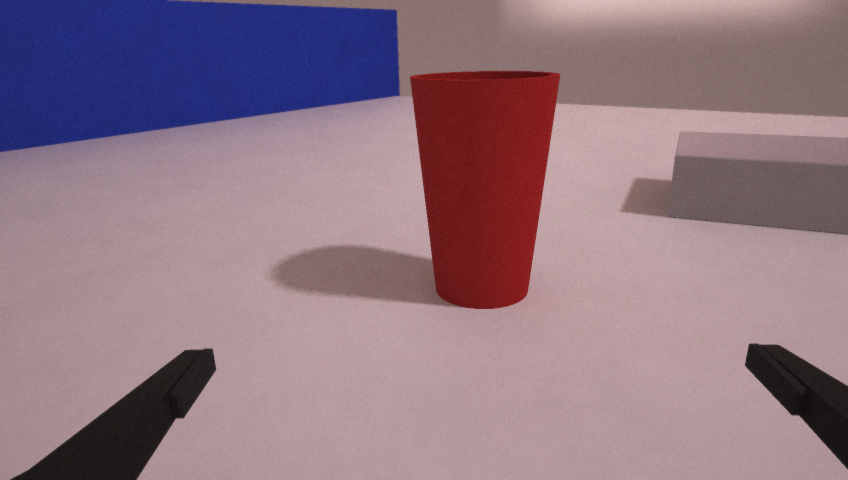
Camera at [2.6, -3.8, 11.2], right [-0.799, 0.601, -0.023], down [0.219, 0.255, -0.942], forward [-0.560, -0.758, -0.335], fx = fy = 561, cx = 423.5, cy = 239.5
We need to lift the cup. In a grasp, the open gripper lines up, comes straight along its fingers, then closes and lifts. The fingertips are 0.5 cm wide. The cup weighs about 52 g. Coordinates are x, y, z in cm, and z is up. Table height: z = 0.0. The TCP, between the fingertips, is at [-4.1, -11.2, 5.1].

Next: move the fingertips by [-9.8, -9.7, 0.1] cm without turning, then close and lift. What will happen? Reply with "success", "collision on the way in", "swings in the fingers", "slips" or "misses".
success

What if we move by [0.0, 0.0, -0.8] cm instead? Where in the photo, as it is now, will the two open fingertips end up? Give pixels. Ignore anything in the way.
[221, 391] and [739, 387]

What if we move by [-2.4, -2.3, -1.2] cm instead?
[285, 333] and [691, 329]
